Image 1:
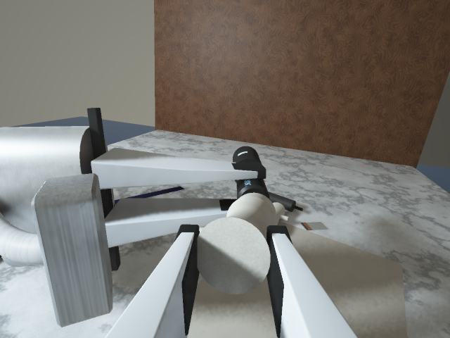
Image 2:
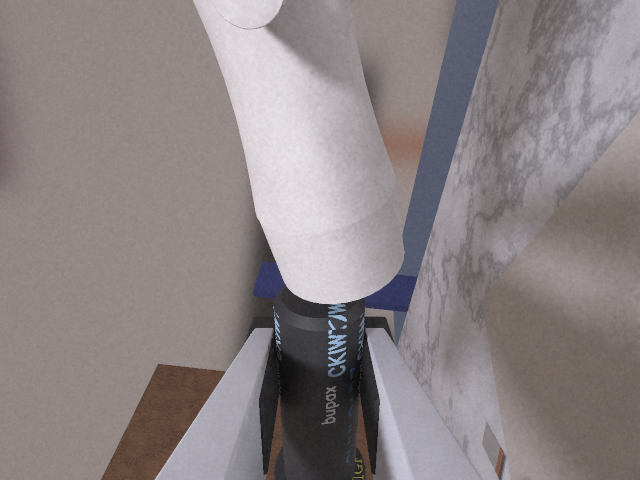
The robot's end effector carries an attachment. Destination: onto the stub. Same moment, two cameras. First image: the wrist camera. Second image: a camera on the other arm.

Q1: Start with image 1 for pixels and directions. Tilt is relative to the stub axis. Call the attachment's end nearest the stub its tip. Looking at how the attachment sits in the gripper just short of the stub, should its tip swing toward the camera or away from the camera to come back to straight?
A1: Its tip should swing 15.4° toward the camera.

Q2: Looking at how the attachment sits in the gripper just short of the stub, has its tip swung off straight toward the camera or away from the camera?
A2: Its tip has swung 15.4° away from the camera.

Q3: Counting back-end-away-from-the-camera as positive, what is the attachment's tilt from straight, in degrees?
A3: -15.4 degrees

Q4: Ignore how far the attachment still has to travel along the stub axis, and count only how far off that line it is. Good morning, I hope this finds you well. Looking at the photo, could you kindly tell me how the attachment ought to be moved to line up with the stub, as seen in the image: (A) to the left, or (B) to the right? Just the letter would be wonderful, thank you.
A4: B

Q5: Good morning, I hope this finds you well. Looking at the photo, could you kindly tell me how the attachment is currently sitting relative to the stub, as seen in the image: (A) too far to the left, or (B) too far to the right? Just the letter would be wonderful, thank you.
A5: A

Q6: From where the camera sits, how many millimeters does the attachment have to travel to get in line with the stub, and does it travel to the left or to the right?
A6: 1 mm, to the right

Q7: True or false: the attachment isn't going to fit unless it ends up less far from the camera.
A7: True

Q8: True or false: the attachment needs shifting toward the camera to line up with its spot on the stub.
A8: True

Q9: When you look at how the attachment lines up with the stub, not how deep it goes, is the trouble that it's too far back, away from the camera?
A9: Yes

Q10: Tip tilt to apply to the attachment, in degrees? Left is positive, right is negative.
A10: +8.3°

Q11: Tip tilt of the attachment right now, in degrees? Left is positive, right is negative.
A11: -8.3°

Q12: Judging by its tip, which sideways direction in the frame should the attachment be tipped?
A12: Left
